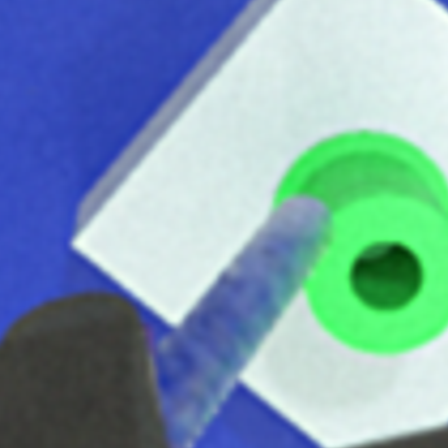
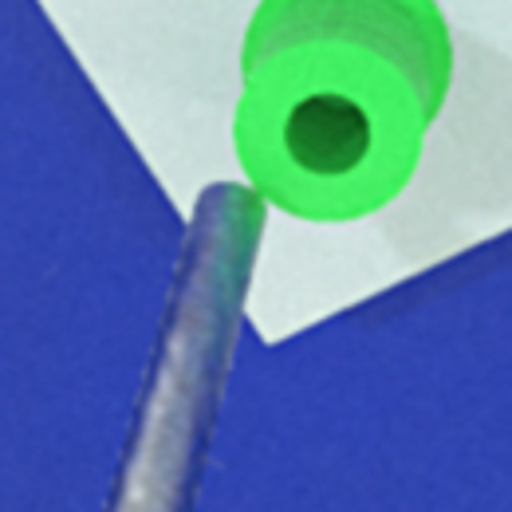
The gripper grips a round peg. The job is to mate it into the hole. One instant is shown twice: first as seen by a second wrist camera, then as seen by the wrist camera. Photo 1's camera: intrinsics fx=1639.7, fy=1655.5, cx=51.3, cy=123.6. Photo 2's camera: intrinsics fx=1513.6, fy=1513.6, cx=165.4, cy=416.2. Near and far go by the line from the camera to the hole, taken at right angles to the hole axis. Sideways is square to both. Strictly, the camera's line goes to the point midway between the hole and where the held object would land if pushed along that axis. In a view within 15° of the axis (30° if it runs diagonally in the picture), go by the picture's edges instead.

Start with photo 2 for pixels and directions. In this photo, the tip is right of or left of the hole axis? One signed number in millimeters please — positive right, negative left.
-6
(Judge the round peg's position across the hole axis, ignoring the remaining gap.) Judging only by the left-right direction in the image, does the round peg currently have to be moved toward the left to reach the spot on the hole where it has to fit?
No
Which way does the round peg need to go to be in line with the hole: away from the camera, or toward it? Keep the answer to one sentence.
It needs to go toward the camera.
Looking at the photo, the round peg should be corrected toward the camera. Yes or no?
Yes
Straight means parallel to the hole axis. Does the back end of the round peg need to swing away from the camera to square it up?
No
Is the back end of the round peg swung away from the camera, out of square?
Yes
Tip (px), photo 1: (302, 227)
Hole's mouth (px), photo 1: (386, 276)
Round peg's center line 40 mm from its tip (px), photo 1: (174, 394)
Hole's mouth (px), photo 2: (327, 134)
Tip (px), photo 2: (231, 209)
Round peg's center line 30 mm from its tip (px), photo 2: (160, 470)
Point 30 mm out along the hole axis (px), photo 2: (288, 284)
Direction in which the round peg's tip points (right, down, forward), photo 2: [0.21, -0.76, 0.62]
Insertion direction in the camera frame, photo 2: [0.18, -0.51, 0.84]
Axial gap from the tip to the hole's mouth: 2 mm
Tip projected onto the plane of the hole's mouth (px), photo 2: (235, 199)
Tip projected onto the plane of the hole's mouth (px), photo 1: (300, 221)
